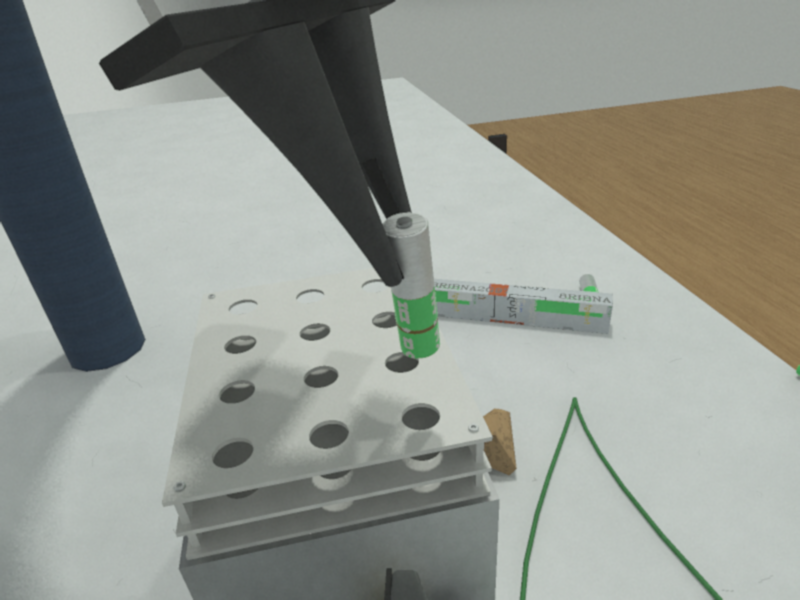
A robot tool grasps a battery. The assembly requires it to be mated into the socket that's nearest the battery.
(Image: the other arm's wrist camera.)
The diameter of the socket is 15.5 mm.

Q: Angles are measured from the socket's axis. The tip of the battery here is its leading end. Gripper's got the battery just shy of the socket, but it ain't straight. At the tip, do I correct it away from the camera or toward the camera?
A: Toward
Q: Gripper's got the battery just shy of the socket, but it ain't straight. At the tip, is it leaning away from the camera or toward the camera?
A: Away
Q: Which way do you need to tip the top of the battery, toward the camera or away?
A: away
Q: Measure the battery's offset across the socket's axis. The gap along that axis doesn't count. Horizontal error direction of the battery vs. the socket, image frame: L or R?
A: R
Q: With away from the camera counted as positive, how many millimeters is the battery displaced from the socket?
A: -1.9 mm
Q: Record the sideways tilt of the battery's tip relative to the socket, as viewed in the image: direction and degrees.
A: Right, 3°
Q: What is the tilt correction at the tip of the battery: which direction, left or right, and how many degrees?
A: Left, 3°
